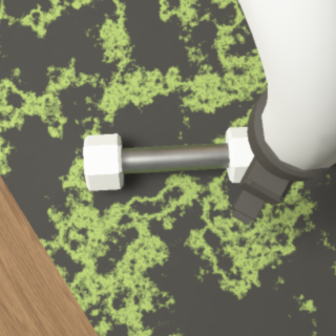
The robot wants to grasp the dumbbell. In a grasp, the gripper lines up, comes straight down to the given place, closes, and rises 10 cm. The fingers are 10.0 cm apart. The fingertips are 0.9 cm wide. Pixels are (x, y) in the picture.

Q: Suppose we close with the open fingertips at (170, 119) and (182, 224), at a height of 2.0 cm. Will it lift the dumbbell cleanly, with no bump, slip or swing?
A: Yes.
